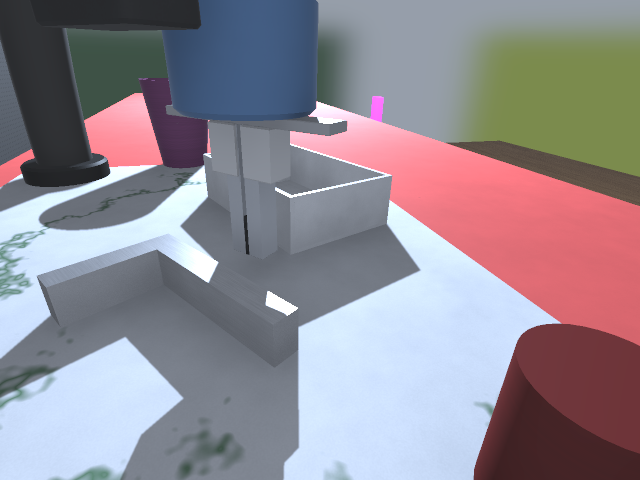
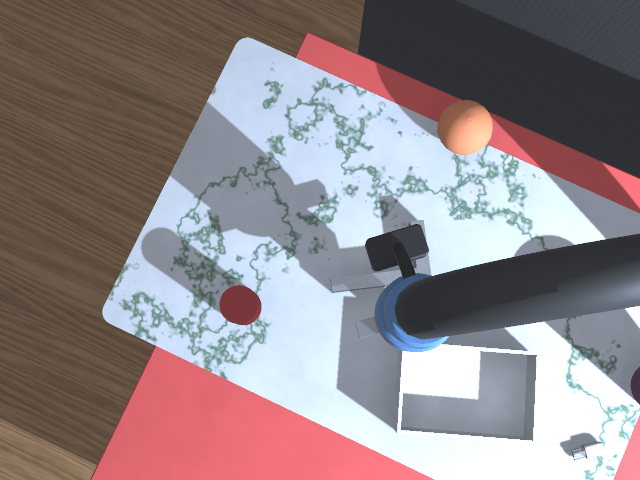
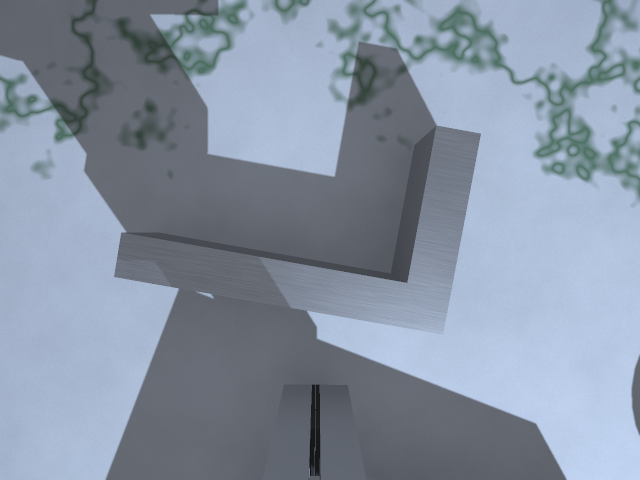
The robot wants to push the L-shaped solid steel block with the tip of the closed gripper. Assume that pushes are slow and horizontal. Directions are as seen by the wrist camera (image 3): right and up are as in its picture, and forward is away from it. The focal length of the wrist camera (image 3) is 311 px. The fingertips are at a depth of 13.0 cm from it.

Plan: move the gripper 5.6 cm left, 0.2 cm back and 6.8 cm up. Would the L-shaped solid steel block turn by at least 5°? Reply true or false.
true
